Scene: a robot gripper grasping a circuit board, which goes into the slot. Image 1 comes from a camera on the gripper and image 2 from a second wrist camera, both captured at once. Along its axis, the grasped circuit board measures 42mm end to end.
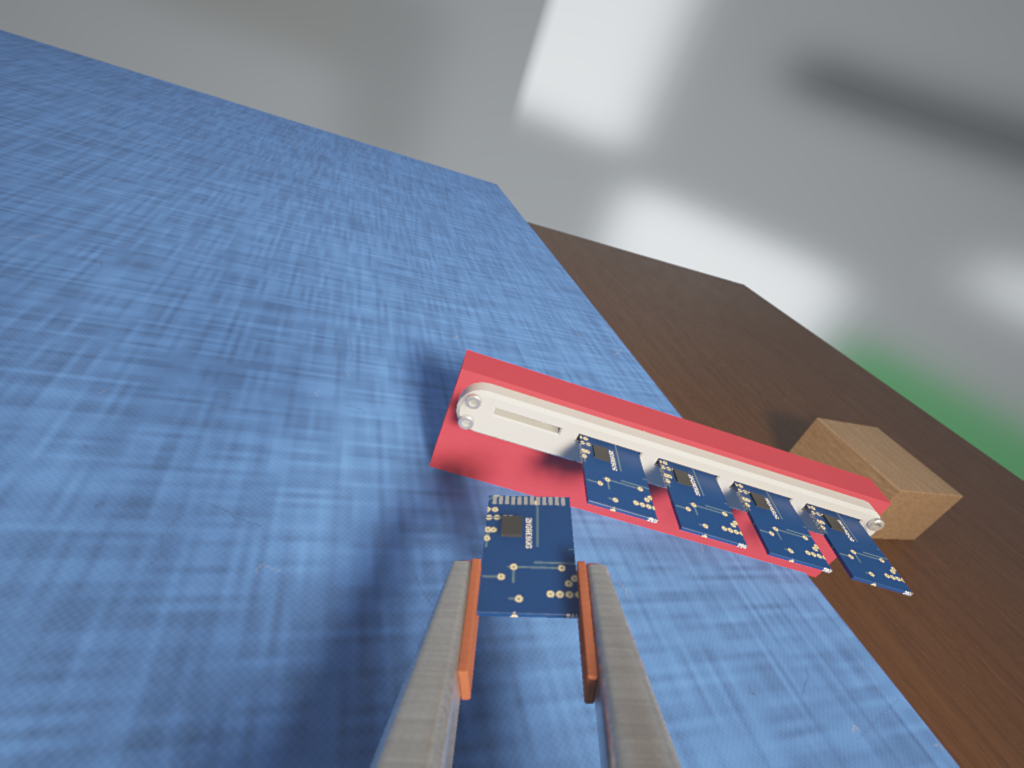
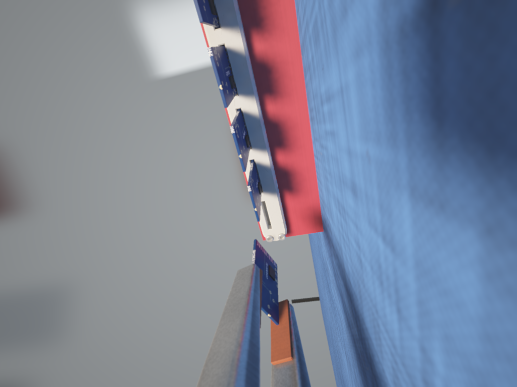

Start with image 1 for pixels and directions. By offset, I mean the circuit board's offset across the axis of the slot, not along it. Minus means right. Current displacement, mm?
-1.2 mm
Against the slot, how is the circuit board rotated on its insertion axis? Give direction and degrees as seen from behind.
Anticlockwise 20°
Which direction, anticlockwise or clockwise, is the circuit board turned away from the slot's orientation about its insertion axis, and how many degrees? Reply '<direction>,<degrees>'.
anticlockwise,20
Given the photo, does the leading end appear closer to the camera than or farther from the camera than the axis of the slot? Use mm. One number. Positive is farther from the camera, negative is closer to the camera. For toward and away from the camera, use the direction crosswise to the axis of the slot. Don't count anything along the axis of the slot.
0.6
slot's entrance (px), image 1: (527, 421)
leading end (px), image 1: (529, 497)
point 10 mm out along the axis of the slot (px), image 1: (526, 437)
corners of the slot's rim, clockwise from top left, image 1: (495, 408), (561, 428), (558, 434), (492, 414)
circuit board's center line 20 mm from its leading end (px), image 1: (528, 546)
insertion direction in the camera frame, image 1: [0.04, -0.52, 0.86]
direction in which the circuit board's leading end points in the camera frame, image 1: [0.04, -0.52, 0.86]
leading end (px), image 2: (265, 252)
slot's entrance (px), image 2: (266, 216)
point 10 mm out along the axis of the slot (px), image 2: (266, 223)
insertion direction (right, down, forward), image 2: [0.04, -0.52, 0.86]
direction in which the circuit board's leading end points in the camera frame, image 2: [0.04, -0.52, 0.86]
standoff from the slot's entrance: 41.8 mm
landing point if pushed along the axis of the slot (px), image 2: (266, 214)
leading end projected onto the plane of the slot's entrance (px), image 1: (530, 423)
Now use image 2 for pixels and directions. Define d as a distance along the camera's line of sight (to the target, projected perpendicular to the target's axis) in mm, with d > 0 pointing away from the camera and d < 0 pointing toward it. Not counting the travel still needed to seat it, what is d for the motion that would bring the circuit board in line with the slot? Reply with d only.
1.3
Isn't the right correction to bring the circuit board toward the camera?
No
